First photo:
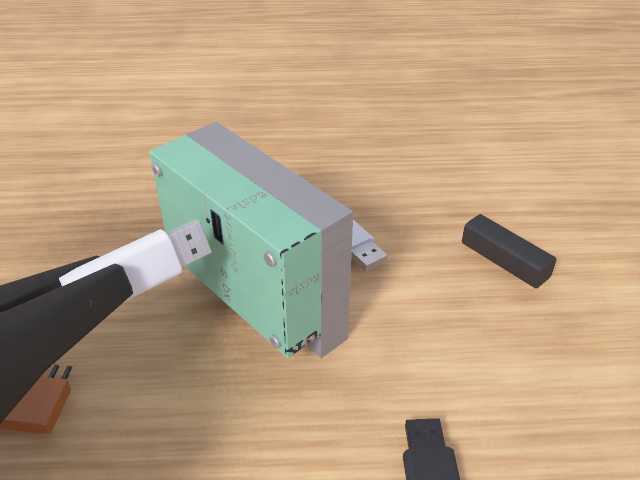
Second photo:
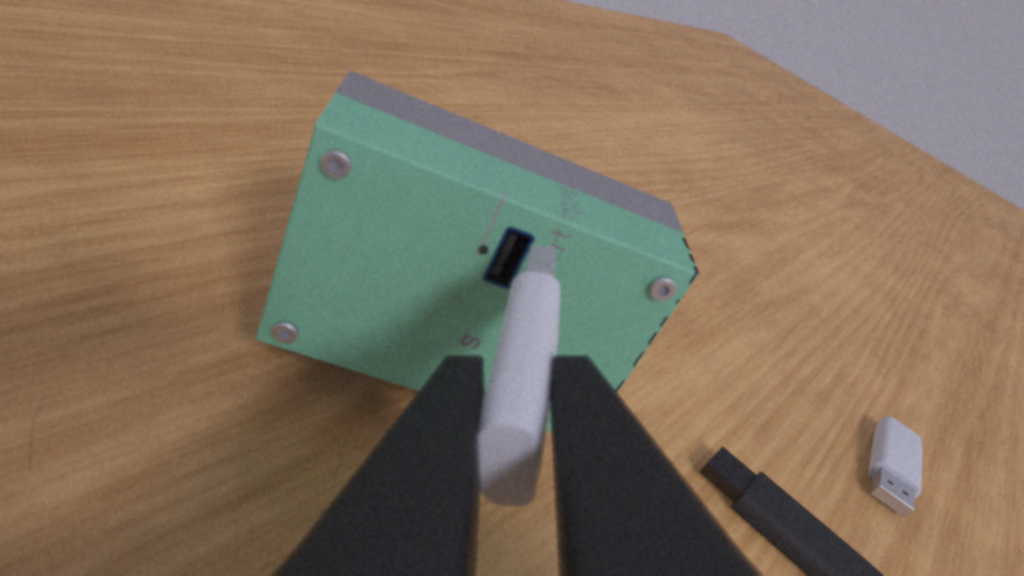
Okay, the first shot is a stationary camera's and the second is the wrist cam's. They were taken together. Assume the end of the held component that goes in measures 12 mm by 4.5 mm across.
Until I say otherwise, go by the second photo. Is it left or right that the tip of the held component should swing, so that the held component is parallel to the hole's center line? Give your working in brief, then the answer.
Tip at (542, 273)
30 mm back along its center line: (523, 380)
If it were straight, that would be at (548, 381)
The difference has a component of 25.0 px left
At about 6.74 px/mm, that's 25.0 / 6.74 = 3.7 mm
Its tail end leans asin(3.7 / 30) = 7° that way, so its tip points right
Answer: left
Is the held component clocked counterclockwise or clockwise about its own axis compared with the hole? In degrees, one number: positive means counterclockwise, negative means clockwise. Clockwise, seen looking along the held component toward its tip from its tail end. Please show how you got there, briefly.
Across its tip, its midline runs from (530, 272) to (554, 274)
Matched to the hole, that would run from (531, 268) to (553, 278)
So it's rolled about 23° counterclockwise
Answer: 23
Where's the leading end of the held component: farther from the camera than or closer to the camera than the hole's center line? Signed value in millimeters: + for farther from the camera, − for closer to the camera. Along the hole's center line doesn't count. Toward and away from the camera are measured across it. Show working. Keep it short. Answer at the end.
The second photo: tip at (542, 273), hole at (508, 258)
The first photo: tip at (203, 235), hole at (217, 227)
Let g be the gap along the axis, d the offset away from the second photo's camera, and s the offset to the right in the second photo
s ≈ 6.4 mm
In the second photo it looks 2.6 mm out along the axis: 0.51 g + 0.86 d - 0.04 s = 2.6
In the first photo it looks 5.2 mm out along the axis: 0.92 g + 0.13 d - 0.38 s = 5.2
Solving: g = 8.5 mm, d = -1.7 mm
Answer: -1.7
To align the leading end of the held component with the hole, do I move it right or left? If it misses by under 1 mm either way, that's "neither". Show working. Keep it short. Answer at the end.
Tip at (542, 273), hole at (508, 258)
Gap along the axis ≈ 8.7 mm
Pushed straight in, it lands at (541, 249)
Its miss has a component of 33.1 px right
Scale that way ≈ 5.15 px/mm
Offset = 33.1 / 5.15 = 6.4 mm
Answer: left
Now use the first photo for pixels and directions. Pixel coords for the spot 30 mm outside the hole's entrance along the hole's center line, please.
(143, 266)
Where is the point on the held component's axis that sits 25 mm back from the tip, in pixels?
(136, 268)
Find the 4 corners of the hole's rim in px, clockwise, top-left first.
(211, 210), (219, 217), (222, 243), (214, 237)
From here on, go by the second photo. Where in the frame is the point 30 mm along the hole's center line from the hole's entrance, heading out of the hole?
(506, 354)
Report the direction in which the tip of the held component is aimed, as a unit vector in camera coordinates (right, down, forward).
[0.12, -0.56, 0.82]
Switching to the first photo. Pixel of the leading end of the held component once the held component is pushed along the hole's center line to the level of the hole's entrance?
(224, 224)
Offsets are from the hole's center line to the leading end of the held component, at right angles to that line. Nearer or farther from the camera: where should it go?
farther
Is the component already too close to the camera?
Yes
